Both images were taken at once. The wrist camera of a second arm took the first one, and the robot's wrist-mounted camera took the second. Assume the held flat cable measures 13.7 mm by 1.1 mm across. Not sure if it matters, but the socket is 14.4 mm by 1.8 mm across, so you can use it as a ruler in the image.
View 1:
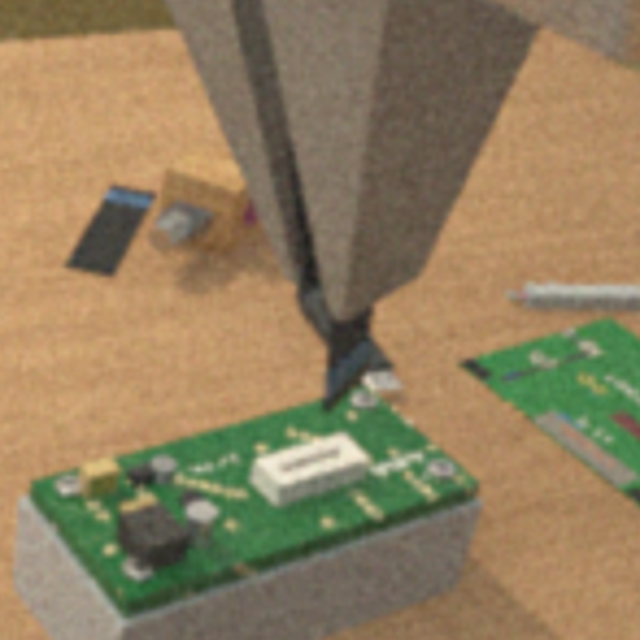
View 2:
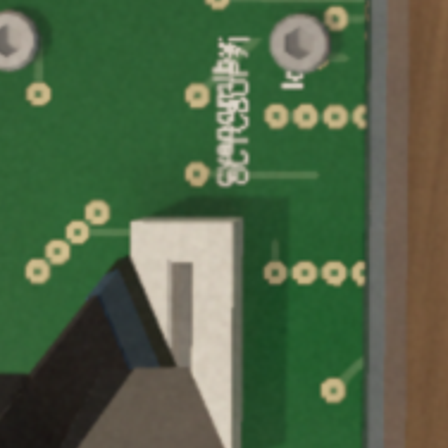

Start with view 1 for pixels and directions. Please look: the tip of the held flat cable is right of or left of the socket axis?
Right

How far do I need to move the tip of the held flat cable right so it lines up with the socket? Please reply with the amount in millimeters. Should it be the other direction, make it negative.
-3.2

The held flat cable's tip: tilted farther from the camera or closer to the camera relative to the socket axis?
Farther

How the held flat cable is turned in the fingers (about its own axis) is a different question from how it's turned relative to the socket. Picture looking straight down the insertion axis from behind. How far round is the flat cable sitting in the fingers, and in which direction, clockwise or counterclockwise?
18° counterclockwise

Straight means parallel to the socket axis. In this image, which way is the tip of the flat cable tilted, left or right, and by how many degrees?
Right, 6 degrees

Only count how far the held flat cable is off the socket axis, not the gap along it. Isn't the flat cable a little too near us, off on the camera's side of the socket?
No

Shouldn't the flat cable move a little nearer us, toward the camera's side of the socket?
Yes

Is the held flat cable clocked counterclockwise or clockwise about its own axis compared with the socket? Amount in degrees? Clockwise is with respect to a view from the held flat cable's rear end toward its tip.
Counterclockwise, 20 degrees

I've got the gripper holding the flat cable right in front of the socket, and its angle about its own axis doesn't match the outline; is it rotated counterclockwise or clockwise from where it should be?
It's rotated 20° counterclockwise from where it should be.
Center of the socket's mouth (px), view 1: (312, 459)
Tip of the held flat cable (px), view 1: (345, 393)
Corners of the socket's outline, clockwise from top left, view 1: (278, 465), (339, 447), (345, 452), (284, 471)
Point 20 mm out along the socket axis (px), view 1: (332, 372)
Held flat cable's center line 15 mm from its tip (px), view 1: (350, 330)
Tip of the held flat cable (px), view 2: (158, 338)
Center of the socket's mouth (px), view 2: (180, 347)
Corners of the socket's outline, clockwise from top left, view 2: (170, 261), (192, 262), (191, 433), (169, 433)
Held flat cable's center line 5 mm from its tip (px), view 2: (144, 360)
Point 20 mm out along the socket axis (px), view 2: (124, 388)
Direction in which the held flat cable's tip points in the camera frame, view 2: [-0.05, -0.19, 0.98]
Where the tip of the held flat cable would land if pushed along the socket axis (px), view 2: (199, 312)
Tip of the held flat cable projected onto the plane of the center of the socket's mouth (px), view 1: (329, 459)
